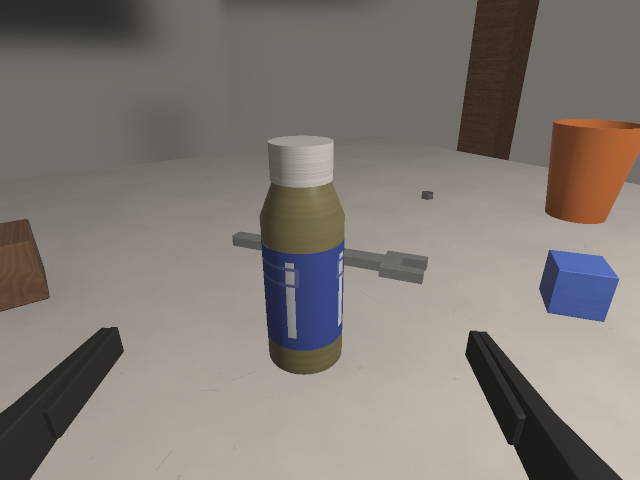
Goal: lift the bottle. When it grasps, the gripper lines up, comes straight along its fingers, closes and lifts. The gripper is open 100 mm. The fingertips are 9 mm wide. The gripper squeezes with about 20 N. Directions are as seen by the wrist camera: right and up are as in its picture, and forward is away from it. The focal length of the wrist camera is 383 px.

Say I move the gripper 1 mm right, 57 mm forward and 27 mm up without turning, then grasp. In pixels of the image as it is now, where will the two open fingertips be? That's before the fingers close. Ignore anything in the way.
(192, 244) and (419, 245)

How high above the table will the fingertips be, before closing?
68 mm

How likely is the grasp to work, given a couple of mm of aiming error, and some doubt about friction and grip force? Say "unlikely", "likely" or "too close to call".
unlikely

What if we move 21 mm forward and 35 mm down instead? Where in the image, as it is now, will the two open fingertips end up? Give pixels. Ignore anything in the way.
(152, 424) and (443, 428)

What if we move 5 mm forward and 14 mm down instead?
(129, 381) and (460, 385)
